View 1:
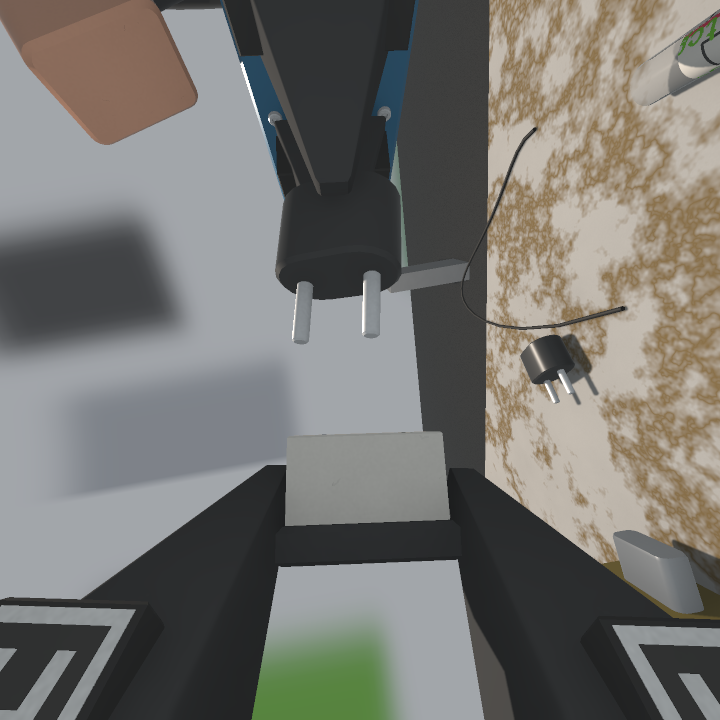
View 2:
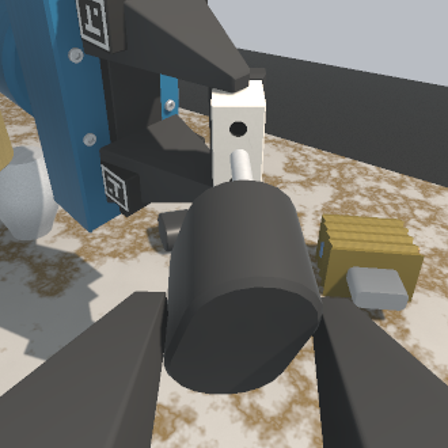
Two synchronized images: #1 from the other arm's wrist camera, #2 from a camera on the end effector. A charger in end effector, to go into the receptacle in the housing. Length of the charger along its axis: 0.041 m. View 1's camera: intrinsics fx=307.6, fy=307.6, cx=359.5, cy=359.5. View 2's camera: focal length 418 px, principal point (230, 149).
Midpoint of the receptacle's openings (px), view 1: (364, 433)
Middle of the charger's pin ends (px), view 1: (334, 339)
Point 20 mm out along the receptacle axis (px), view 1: (361, 354)
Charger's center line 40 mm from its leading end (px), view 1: (341, 208)
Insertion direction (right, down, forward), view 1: [0.03, 0.97, -0.23]
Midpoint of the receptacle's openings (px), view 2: (237, 157)
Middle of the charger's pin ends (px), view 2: (225, 186)
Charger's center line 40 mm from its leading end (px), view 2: (240, 344)
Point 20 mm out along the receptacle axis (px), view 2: (239, 199)
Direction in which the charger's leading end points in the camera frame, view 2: [-0.07, -0.58, 0.81]
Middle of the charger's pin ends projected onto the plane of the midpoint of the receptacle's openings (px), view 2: (225, 137)
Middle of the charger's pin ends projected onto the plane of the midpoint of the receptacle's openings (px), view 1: (335, 434)
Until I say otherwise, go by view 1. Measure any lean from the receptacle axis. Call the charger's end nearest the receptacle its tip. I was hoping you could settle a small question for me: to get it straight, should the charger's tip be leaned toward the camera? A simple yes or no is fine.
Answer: No
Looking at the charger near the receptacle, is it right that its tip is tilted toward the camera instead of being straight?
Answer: Yes
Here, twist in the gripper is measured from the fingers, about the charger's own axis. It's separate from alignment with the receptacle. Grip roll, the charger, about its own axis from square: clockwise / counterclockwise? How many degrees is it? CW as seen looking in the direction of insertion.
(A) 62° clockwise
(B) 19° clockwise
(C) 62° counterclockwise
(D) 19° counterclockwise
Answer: B
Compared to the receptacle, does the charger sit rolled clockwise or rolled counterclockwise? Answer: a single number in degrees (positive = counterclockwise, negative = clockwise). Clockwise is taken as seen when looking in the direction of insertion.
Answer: -19
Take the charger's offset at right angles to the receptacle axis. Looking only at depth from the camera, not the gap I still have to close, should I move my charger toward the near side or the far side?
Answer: Toward the far side.
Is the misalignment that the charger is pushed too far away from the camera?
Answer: No
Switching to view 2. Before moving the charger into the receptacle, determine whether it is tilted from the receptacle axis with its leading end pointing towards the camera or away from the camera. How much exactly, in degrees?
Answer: Towards, 3°
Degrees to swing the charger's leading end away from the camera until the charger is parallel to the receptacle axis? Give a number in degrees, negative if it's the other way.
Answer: 3
